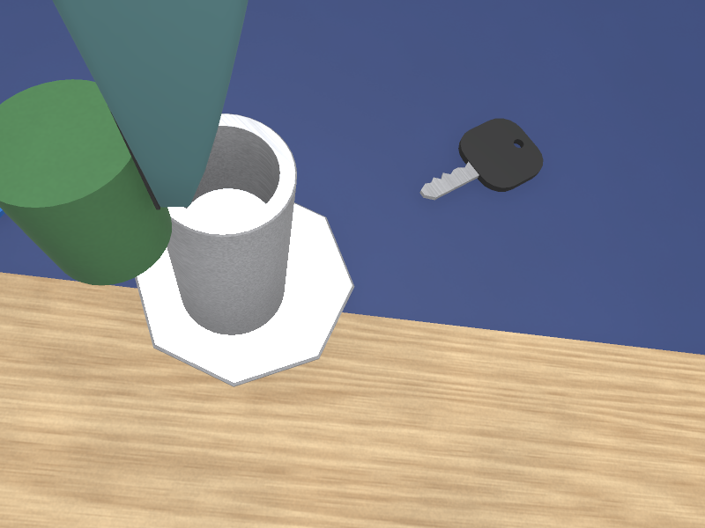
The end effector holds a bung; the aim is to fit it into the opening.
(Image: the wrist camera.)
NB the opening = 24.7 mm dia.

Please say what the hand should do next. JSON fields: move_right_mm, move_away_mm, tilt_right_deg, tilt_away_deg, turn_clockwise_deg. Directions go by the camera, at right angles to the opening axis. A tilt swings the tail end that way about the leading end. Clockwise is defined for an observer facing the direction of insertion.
{"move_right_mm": 24.4, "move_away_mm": 14.0, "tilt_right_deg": 6, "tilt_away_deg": -7, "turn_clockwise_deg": 0}

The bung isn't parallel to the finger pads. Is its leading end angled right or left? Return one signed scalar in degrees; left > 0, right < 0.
0

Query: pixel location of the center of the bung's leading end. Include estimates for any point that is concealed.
(112, 233)

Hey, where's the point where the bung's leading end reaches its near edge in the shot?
(120, 282)

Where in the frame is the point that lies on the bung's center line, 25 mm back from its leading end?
(61, 148)

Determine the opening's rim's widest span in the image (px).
114 px

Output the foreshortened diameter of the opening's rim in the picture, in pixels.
94 px

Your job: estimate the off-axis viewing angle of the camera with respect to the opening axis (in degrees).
33°

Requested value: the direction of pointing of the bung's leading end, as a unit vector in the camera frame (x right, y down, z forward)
[0.00, 0.50, 0.87]

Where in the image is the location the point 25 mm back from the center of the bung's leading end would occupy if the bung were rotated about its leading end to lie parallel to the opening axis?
(80, 159)

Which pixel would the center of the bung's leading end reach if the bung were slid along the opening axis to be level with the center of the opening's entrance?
(119, 250)
